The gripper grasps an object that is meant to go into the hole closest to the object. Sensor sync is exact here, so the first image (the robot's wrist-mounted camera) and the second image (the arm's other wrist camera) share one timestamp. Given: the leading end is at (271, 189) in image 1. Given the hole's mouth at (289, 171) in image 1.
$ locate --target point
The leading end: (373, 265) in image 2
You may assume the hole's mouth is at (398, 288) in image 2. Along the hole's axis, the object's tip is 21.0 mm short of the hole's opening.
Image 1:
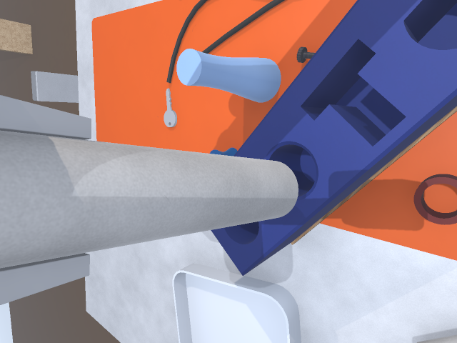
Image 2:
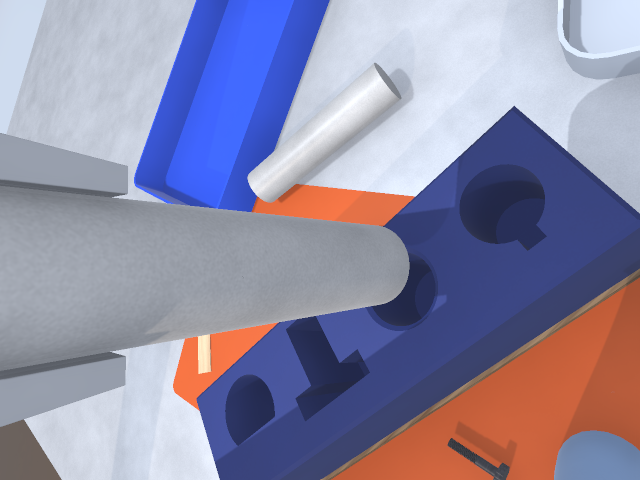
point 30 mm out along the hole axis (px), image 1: (261, 179)
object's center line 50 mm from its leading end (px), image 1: (208, 191)
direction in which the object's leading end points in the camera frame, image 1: [0.62, 0.03, 0.78]
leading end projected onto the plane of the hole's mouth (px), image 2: (399, 272)
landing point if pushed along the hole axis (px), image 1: (290, 182)
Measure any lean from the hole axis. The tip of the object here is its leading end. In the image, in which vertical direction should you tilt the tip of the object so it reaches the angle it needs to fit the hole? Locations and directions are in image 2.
Down
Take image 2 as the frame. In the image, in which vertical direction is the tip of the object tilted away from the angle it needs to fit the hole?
Up
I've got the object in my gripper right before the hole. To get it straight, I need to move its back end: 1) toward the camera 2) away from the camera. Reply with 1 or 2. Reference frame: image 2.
2
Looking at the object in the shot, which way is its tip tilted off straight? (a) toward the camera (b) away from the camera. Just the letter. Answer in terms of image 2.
b
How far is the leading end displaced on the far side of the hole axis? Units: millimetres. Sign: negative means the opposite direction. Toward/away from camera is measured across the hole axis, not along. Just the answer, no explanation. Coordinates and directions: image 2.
1.2
